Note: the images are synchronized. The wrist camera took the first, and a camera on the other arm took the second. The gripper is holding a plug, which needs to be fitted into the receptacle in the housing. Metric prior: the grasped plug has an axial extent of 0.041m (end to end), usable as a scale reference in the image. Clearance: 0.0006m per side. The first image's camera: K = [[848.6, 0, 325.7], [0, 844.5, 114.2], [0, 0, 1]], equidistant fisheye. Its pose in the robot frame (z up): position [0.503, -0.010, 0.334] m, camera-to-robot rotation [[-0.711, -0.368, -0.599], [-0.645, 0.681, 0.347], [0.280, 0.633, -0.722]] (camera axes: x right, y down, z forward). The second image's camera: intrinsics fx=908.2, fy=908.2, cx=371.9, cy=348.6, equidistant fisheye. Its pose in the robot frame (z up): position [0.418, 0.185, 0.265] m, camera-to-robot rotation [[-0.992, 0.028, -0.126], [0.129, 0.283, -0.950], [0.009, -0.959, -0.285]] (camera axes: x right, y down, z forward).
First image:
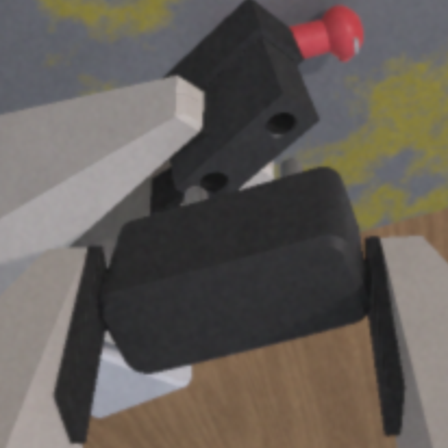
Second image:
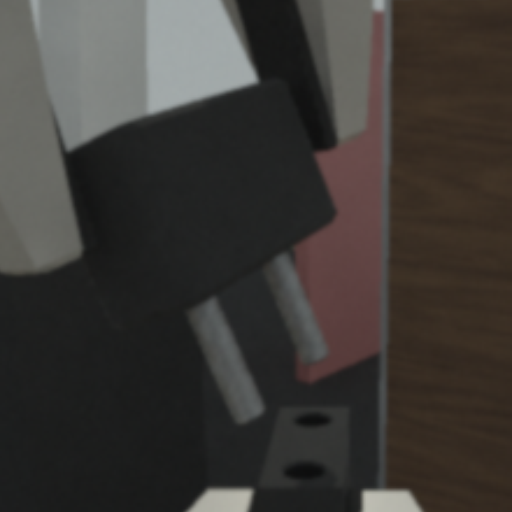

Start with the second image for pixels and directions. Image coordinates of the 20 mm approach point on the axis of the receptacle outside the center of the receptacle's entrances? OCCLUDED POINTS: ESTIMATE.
(305, 308)
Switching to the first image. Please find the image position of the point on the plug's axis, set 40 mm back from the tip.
(231, 310)
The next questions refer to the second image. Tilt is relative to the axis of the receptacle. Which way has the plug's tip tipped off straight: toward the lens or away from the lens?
Toward the lens, by 3°.
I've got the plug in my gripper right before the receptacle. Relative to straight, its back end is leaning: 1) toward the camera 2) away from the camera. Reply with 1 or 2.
2
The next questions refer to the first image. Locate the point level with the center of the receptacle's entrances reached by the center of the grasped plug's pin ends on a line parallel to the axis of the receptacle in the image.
(234, 150)
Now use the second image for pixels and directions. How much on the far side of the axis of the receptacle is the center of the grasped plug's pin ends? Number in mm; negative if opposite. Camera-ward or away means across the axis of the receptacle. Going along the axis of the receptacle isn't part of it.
-0.4
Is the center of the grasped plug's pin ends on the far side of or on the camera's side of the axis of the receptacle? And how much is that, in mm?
camera's side, 0.4 mm
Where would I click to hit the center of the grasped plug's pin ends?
(286, 387)
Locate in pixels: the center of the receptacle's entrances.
(308, 442)
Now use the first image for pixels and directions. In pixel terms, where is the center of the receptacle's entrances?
(246, 154)
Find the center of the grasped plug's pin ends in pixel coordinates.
(243, 181)
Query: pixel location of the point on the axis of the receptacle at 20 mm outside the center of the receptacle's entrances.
(269, 228)
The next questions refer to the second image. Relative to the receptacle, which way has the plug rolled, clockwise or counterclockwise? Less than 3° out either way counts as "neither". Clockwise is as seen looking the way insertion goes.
clockwise
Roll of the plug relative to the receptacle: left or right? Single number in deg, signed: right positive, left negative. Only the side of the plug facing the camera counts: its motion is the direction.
-26
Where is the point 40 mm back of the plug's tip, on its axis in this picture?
(174, 122)
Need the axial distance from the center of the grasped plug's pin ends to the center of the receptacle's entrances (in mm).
8.8 mm
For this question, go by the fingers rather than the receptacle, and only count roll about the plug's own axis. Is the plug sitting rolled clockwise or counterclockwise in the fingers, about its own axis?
counterclockwise
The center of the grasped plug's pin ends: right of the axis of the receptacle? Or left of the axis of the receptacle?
left
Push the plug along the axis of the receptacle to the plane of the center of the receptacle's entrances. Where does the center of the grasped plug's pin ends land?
(288, 444)
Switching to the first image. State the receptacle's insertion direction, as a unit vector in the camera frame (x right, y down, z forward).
[-0.27, -0.63, 0.73]
